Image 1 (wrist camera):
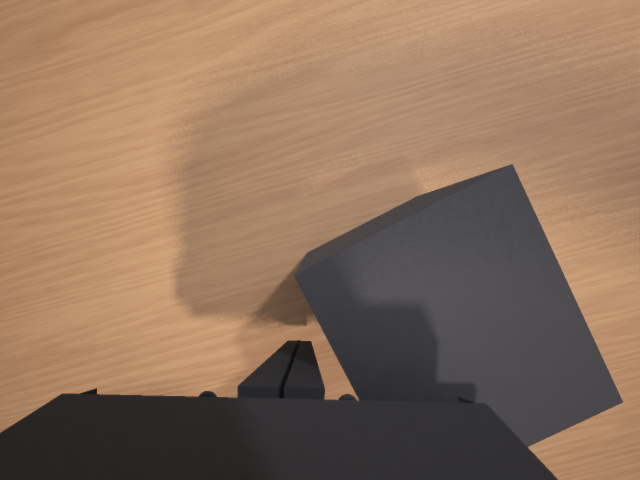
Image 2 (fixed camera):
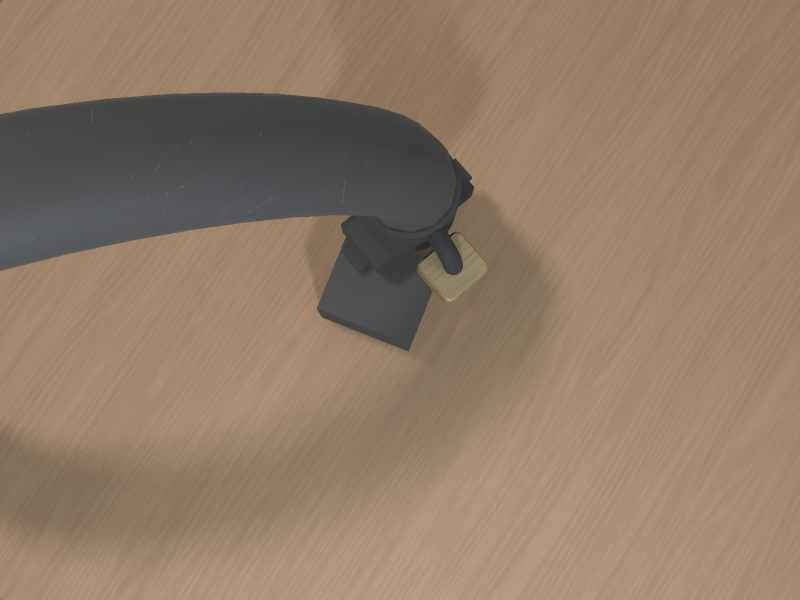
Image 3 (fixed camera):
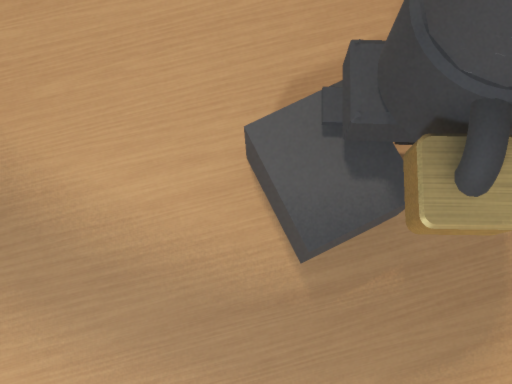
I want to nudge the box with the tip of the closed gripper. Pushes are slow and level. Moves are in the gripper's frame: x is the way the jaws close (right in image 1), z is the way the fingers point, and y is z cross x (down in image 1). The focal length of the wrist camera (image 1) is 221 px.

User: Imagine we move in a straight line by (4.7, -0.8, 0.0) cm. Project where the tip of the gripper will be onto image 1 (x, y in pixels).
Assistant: (393, 330)

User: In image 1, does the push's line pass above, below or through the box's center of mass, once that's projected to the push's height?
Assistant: Below it

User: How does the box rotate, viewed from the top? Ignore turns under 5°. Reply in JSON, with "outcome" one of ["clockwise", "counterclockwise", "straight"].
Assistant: {"outcome": "counterclockwise"}

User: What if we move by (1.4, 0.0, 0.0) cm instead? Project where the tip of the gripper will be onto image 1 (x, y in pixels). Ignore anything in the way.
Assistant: (327, 345)
